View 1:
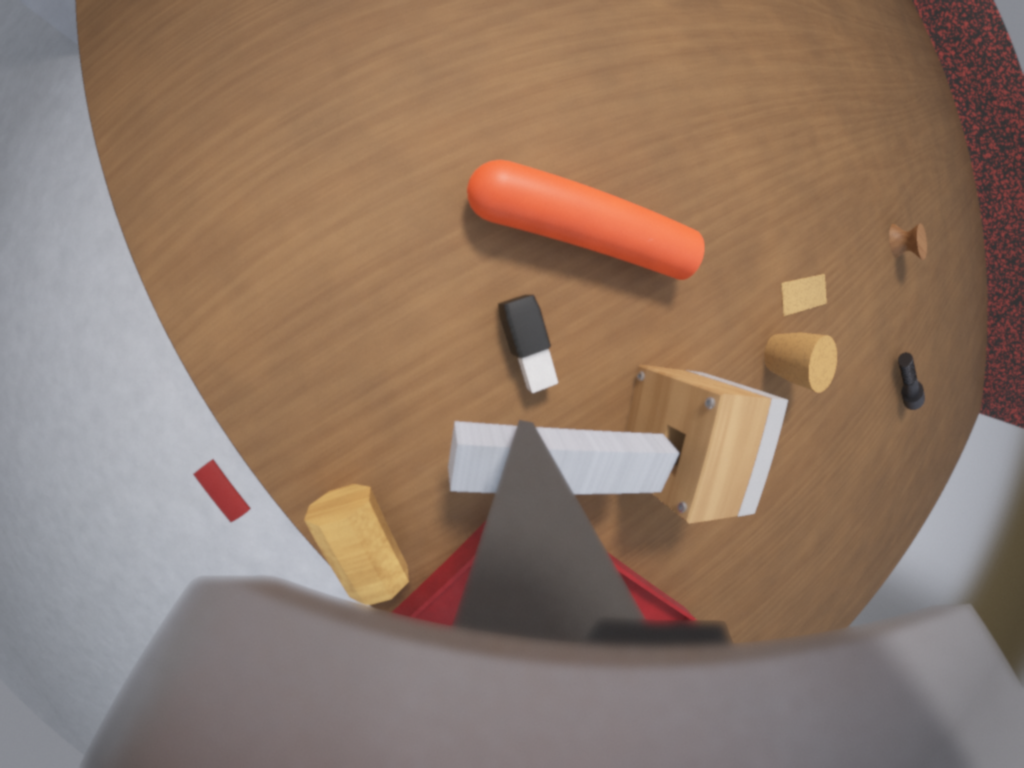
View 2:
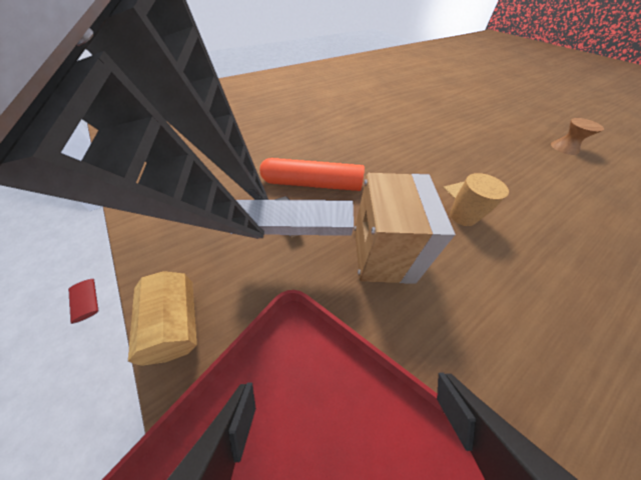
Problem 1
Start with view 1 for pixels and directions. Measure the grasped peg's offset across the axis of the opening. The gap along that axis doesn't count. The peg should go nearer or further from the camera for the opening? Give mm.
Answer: Further, 8.1 mm.
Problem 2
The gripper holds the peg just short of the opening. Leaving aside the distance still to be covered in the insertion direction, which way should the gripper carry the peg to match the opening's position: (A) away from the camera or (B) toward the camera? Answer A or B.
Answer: A
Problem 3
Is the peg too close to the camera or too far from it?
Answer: Too close
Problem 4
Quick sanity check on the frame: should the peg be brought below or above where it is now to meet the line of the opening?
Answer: Above
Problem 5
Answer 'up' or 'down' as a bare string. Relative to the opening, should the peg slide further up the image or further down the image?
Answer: up
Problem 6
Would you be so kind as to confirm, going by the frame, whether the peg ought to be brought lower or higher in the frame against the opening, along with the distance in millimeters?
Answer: Higher, 5.6 mm
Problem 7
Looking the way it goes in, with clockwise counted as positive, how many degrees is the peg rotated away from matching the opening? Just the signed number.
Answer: +14
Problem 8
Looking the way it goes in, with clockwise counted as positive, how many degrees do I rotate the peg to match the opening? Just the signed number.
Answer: -14
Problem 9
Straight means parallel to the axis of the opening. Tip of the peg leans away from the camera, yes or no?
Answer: No
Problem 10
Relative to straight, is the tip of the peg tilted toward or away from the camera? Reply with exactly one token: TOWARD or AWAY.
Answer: TOWARD
